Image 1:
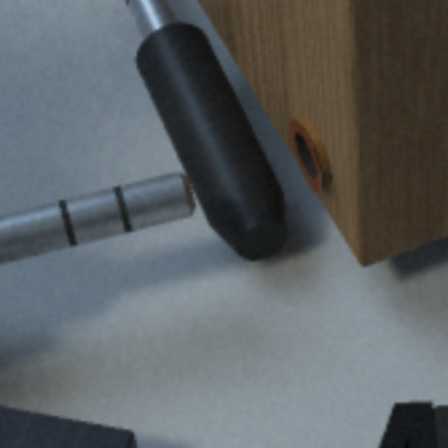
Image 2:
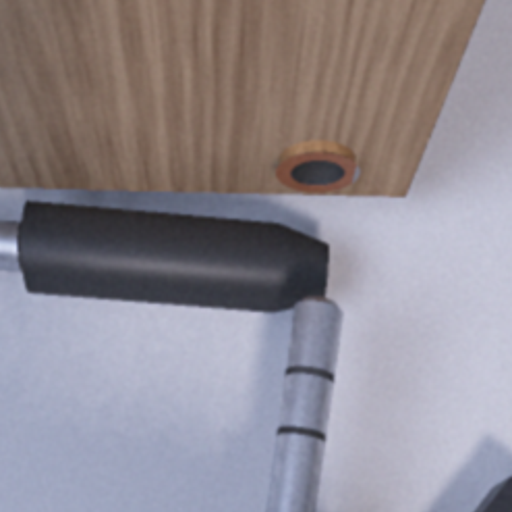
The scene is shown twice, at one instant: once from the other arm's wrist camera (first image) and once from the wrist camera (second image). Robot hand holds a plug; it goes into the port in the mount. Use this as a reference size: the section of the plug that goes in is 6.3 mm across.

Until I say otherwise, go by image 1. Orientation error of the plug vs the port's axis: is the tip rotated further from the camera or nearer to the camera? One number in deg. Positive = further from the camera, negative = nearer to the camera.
-7
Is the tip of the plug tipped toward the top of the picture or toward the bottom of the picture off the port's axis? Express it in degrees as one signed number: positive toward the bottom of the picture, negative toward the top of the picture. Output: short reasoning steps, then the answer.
Tip at (191, 192)
20 mm back along its center line: (45, 228)
If it were straight, that would be at (51, 244)
The difference has a component of 16.6 px toward the top of the picture
At about 7.64 px/mm, that's 16.6 / 7.64 = 2.2 mm
Its tail end leans asin(2.2 / 20) = 6° that way, so its tip points toward the bottom of the picture
Answer: +6
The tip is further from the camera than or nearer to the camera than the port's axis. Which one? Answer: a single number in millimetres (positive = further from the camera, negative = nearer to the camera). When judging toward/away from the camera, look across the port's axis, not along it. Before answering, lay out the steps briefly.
Image 1: tip at (191, 192), port at (306, 156)
Image 2: tip at (320, 302), port at (317, 173)
Let g be the gap along the axis, d the offset away from image 1's camera, and s the offset downward in image 1
s ≈ -0.7 mm
In image 1 it looks 16.1 mm out along the axis: 0.97 g + 0.24 d = 16.1
In image 2 it looks 0.1 mm across the axis (right is positive): -0.73 d + 0.68 s = 0.1
Solving: g = 16.8 mm, d = -0.8 mm
Answer: -0.8
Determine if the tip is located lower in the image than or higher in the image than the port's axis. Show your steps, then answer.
Tip at (191, 192), port at (306, 156)
Gap along the axis ≈ 16.8 mm
Pushed straight in, it lands at (305, 150)
Its miss has a component of 5.4 px toward the top of the picture
Scale that way ≈ 7.42 px/mm
Offset = 5.4 / 7.42 = 0.7 mm
Answer: higher
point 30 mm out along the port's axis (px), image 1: (101, 231)
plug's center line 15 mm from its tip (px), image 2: (303, 420)
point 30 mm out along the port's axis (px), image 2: (321, 409)
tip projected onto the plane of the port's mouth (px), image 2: (318, 169)
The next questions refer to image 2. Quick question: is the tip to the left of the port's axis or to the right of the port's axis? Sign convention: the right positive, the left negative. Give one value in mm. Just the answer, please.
+0.1
